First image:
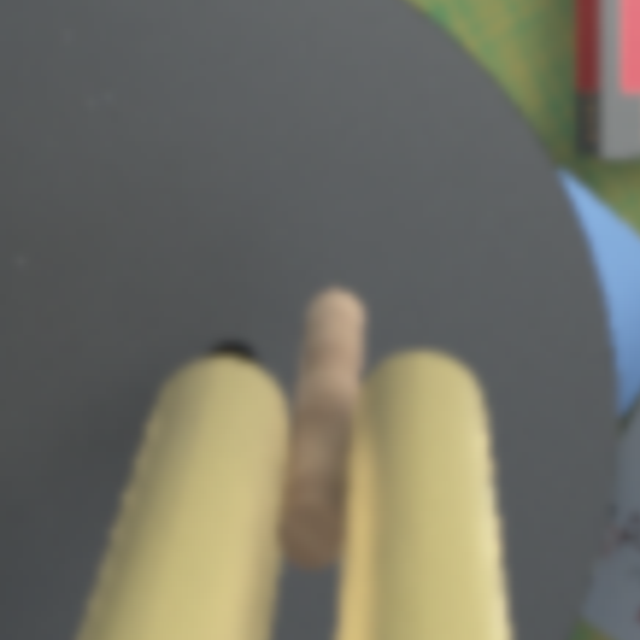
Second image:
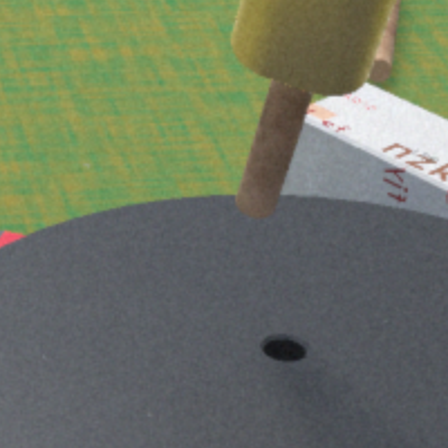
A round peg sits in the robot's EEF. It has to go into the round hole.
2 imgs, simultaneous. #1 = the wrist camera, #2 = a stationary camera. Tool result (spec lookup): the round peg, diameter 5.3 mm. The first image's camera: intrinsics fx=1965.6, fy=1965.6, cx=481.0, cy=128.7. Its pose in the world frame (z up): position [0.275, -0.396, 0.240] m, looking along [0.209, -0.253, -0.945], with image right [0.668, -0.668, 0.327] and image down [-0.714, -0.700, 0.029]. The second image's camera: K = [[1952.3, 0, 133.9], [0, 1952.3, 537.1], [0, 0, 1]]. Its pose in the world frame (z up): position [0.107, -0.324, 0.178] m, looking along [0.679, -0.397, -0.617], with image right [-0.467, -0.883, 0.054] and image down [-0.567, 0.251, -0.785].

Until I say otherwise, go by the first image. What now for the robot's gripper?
Swing the round peg's rear end 16° right and 12° up in the image, pivoting on its leading end. Shift the round peg 7 mm left and 7 mm down in the image. Then slide it straight in.
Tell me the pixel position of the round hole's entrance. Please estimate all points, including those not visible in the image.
(230, 371)
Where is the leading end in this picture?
(335, 317)
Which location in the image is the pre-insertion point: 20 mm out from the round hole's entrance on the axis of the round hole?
(275, 403)
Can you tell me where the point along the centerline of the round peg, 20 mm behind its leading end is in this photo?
(327, 393)
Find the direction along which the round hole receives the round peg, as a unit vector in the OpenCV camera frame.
[-0.33, -0.03, 0.94]
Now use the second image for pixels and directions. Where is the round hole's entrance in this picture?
(285, 347)
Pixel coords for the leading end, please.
(255, 202)
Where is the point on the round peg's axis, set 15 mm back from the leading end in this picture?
(282, 119)
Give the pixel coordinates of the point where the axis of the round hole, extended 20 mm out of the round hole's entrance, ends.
(301, 209)
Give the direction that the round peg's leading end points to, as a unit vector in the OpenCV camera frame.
[-0.16, 0.53, 0.83]
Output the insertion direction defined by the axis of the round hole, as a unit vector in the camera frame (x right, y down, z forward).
[-0.05, 0.78, 0.62]
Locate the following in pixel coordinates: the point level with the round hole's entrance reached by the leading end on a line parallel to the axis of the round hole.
(244, 310)
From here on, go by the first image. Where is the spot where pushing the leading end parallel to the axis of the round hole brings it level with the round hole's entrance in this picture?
(295, 299)
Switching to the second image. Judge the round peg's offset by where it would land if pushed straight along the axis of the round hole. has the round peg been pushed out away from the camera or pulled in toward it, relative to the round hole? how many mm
pushed out away from the camera, 8 mm
